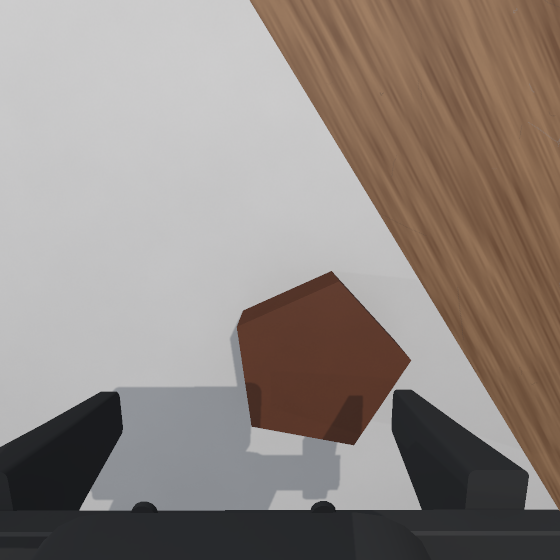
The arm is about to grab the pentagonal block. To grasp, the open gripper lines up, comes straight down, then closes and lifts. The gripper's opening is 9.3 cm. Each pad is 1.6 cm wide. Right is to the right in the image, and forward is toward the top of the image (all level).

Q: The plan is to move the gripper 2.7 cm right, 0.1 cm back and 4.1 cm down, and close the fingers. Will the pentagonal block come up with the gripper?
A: Yes.

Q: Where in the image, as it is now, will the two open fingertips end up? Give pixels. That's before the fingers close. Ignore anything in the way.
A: [219, 364] and [426, 362]

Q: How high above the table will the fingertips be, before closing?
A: 2.0 cm

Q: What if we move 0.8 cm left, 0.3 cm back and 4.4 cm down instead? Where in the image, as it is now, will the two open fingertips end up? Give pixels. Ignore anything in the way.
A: [145, 365] and [347, 363]

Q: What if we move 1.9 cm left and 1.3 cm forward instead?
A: [61, 377] and [336, 375]

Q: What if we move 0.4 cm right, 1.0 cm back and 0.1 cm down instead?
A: [136, 437] and [401, 436]

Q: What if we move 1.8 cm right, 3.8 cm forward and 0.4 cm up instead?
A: [163, 310] and [462, 307]
